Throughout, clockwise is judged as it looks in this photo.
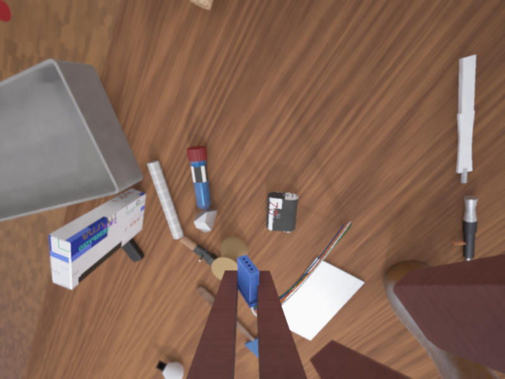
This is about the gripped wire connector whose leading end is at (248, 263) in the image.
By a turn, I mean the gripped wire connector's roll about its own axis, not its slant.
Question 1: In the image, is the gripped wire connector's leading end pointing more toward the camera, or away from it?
toward

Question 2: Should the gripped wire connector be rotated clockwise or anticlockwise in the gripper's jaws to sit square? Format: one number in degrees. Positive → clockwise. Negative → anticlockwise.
27.9
